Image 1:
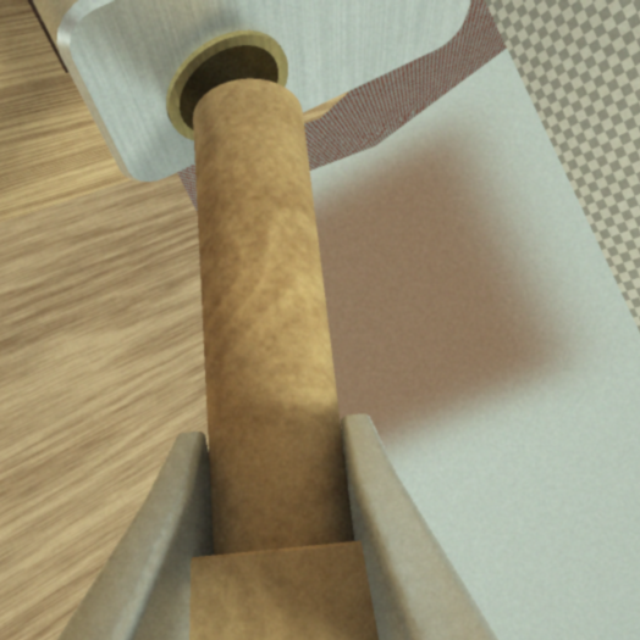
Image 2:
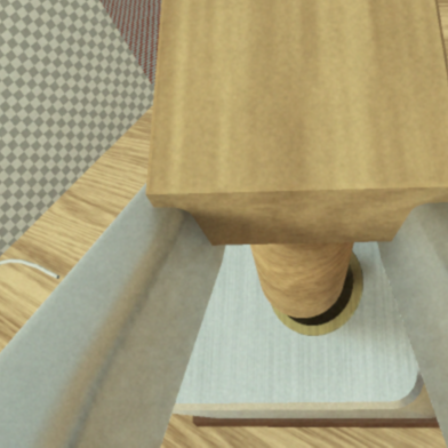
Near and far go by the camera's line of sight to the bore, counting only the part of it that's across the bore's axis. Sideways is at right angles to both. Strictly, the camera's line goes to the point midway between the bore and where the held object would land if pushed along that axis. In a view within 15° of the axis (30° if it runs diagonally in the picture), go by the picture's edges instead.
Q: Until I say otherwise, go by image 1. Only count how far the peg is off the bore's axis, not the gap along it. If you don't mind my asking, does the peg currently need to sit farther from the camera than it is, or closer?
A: closer
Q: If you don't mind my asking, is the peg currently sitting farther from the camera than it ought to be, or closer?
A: farther
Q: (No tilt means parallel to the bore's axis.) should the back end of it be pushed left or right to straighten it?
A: right
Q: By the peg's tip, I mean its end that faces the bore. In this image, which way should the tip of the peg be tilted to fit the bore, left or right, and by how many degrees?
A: Left, 21.1 degrees
